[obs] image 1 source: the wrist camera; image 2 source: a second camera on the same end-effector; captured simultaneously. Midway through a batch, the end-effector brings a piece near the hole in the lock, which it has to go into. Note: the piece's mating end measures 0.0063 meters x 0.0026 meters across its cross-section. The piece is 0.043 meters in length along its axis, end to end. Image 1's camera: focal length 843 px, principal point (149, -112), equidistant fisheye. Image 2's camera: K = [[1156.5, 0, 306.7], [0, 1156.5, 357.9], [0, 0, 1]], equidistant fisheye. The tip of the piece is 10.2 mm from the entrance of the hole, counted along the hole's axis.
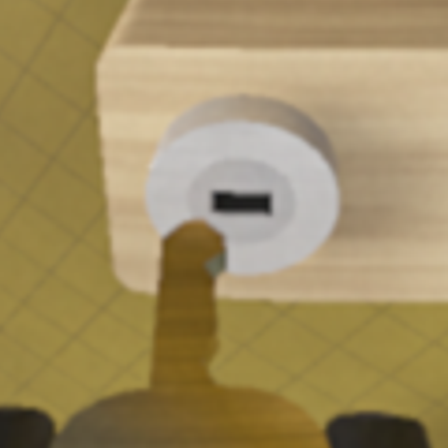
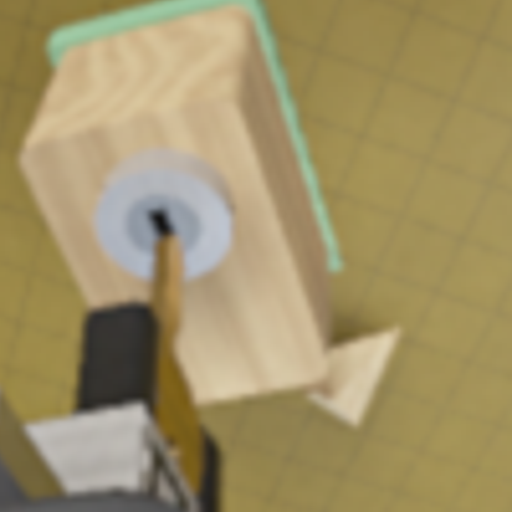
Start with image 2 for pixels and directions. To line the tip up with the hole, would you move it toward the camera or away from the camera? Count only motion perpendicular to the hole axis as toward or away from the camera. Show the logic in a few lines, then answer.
Image 2: tip at (170, 240), hole at (162, 226)
Image 1: tip at (194, 229), hole at (241, 203)
Let g be the gap along the axis, d the offset away from image 2's camera, and s the offset to the right in image 2
s ≈ 1.6 mm
In image 2 it looks 1.8 mm out along the axis: 0.59 g + 0.8 d - 0.01 s = 1.8
In image 1 it looks -4.2 mm across the axis (right is positive): 0.92 d + 0.38 s = -4.2
Solving: g = 10.2 mm, d = -5.2 mm
So: away

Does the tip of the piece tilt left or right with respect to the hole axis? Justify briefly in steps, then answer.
Tip at (170, 240)
30 mm back along its center line: (162, 395)
If it were straight, that would be at (144, 378)
The difference has a component of 20.8 px right
At about 7.66 px/mm, that's 20.8 / 7.66 = 2.7 mm
Its back end leans asin(2.7 / 30) = 5° that way, so its tip points left
So: left

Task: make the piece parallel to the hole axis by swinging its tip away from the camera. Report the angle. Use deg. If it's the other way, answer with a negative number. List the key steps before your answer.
If it were straight, the piece would be seen about 37° from end-on
It's seen about 42° from end-on
Its back end leans 42 - 37 = 5° away from the camera, so its tip points toward the camera
So: 5

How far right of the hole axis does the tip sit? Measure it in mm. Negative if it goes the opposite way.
1.6
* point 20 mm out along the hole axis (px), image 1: (222, 326)
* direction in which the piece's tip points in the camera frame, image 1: [0.06, -0.23, 0.97]
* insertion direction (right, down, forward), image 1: [0.18, -0.27, 0.95]
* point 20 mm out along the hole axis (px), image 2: (146, 307)
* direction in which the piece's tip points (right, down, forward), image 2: [-0.04, -0.75, 0.67]
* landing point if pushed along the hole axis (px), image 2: (178, 202)
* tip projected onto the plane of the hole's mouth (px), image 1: (207, 173)

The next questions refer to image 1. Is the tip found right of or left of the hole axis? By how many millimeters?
4.3 mm left
